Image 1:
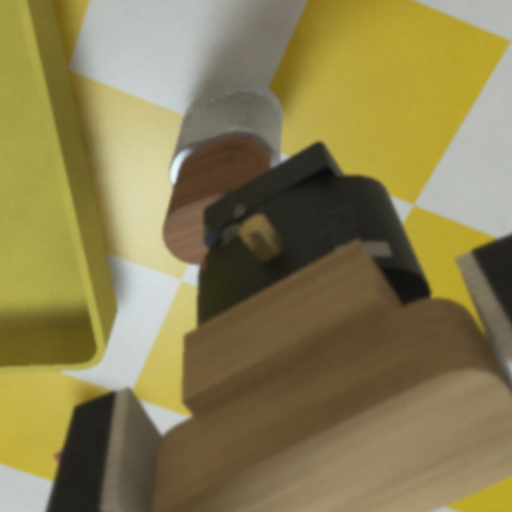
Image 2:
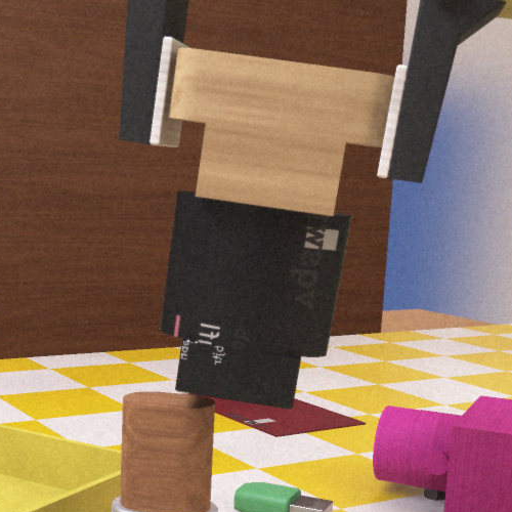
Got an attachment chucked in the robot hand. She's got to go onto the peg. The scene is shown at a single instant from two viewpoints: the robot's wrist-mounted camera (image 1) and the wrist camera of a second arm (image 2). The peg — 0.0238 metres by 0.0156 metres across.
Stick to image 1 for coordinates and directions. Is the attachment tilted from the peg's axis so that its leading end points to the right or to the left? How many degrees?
left, 5°
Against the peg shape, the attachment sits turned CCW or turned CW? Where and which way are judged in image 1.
CCW
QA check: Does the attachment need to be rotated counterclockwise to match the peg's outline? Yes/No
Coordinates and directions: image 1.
No
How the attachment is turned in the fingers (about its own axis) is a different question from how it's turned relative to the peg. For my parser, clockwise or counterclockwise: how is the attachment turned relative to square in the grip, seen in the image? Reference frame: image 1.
counterclockwise
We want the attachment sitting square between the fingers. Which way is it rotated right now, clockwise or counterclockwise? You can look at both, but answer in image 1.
Right now it's rotated counterclockwise, by 8°.
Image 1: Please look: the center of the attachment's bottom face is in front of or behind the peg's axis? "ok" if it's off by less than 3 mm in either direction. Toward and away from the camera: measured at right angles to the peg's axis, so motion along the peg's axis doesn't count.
in front
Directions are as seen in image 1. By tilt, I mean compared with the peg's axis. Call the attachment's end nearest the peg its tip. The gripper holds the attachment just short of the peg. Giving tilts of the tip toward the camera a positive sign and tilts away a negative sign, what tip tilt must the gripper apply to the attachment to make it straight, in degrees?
+3°
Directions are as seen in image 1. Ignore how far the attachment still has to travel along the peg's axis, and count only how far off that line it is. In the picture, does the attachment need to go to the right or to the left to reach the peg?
It needs to go to the left.
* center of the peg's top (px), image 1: (214,229)
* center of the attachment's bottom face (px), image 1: (285,211)
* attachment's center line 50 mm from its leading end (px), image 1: (311,355)
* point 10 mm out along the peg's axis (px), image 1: (210,253)
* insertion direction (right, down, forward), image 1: [0.09, -0.52, 0.85]
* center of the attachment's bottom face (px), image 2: (234,390)
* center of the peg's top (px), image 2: (168,399)
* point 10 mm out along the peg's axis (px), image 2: (170,361)
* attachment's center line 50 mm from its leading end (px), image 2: (266,190)
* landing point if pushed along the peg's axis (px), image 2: (234,405)
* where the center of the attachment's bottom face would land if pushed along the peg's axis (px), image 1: (285,203)
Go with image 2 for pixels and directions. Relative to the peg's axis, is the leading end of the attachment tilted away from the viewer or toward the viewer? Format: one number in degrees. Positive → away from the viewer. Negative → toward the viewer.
1
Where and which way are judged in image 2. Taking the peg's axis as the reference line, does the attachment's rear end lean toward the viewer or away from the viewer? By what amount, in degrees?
toward, 1°
